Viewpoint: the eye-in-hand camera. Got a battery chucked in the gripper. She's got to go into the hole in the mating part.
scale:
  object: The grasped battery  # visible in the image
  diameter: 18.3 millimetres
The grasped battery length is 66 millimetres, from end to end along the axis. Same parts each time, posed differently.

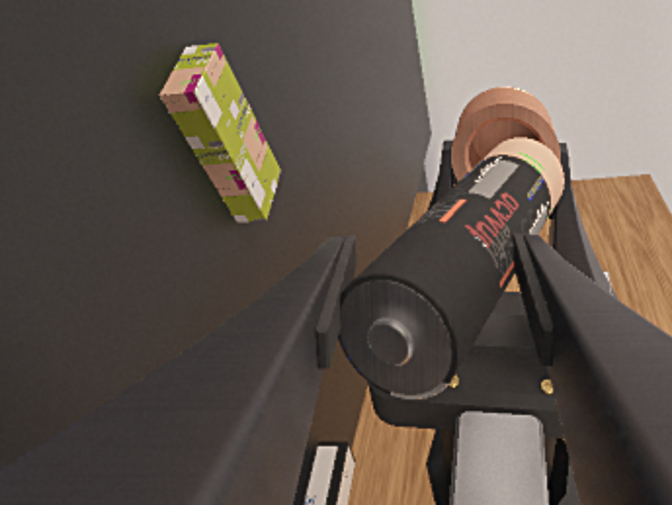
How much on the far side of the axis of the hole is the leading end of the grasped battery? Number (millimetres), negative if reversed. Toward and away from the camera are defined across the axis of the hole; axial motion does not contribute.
-2.6
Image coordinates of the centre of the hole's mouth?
x=505, y=156

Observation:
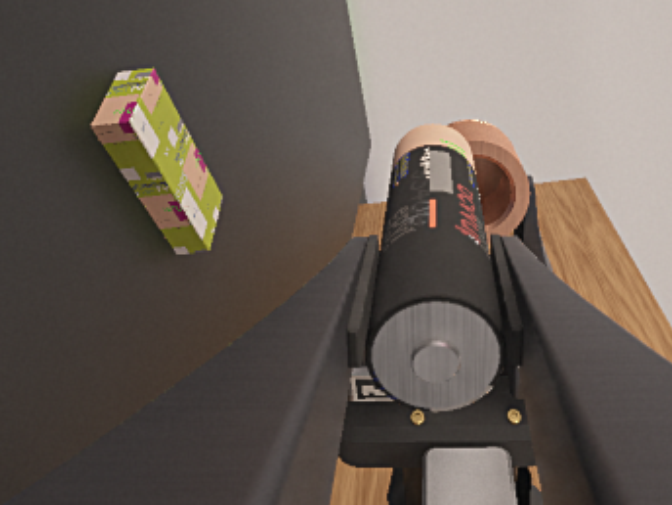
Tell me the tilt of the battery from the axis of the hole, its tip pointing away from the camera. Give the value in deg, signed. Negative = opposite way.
-5.3
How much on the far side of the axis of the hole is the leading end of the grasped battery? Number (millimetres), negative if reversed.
-15.2
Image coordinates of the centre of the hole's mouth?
x=474, y=194

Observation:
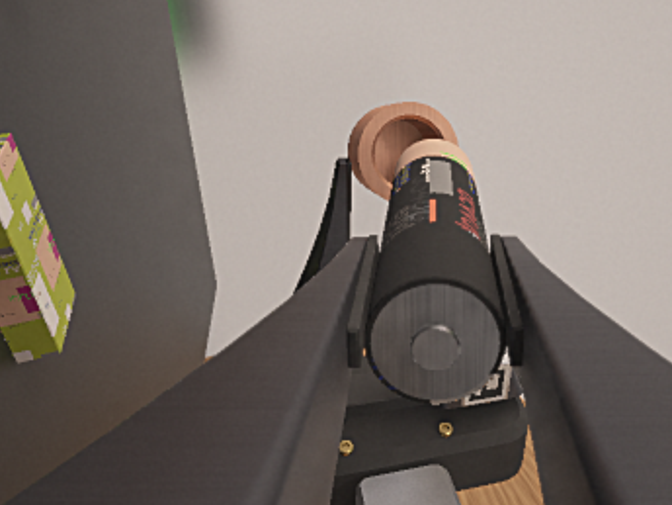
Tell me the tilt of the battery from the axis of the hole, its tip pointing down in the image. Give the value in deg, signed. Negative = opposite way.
-14.3
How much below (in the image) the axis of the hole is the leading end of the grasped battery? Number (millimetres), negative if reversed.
4.0
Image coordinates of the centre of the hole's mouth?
x=409, y=153

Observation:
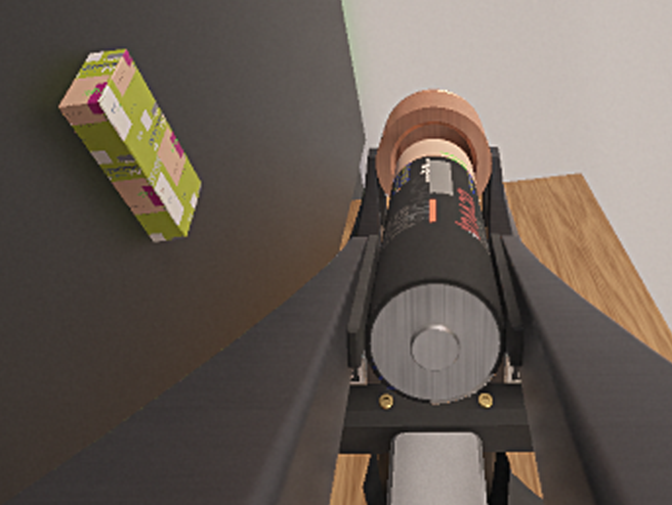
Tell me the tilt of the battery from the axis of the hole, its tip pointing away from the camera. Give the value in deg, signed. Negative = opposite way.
0.0
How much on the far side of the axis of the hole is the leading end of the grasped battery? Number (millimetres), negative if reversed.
-0.4
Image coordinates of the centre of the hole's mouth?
x=433, y=163

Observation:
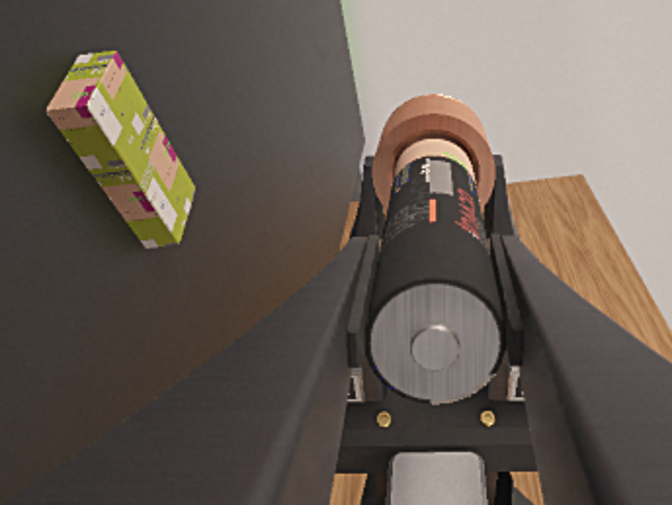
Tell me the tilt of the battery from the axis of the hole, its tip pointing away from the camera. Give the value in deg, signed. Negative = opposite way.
0.0
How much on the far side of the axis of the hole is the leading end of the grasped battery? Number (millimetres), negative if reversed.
0.0
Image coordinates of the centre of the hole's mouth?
x=433, y=173

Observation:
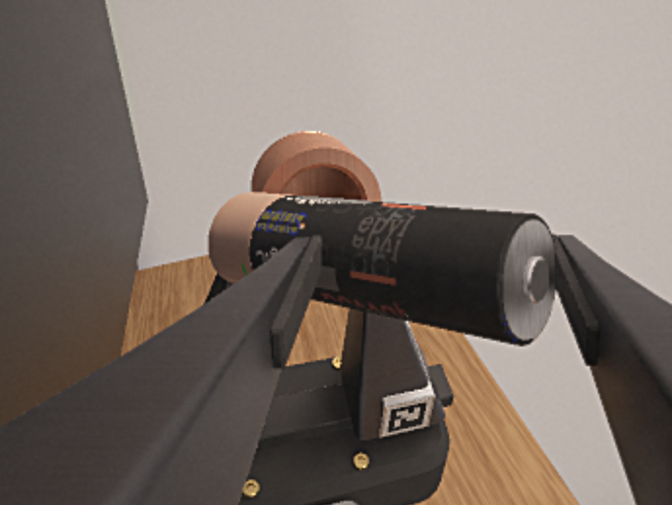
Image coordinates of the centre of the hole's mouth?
x=322, y=208

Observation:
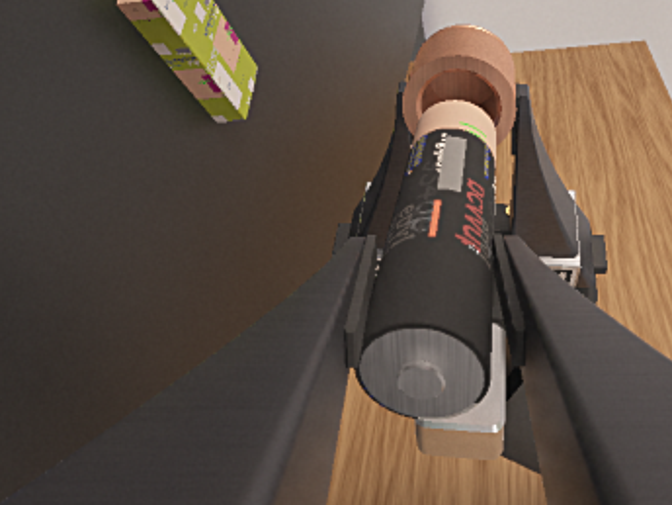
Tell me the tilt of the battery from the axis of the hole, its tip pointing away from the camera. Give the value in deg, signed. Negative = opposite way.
0.0
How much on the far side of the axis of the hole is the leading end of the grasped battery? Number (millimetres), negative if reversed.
-1.7
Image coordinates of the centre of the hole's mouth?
x=458, y=108

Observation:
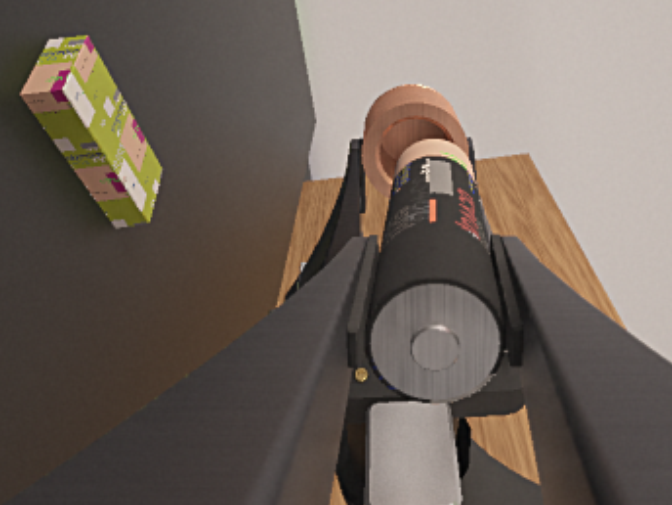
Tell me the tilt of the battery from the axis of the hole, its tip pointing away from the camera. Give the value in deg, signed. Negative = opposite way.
2.9
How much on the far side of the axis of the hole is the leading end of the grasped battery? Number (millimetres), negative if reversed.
-2.1
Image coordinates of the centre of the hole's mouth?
x=415, y=154
